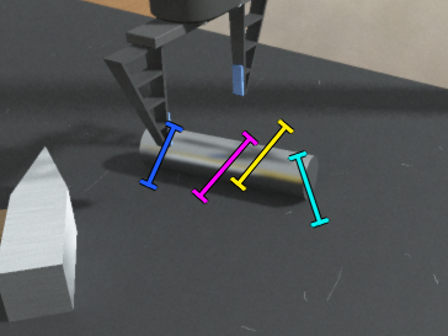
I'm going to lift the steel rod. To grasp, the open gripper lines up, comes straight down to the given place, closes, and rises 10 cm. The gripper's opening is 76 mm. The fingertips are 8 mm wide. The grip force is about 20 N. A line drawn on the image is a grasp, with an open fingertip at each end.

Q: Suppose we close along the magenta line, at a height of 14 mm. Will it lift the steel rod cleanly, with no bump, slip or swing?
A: Yes.
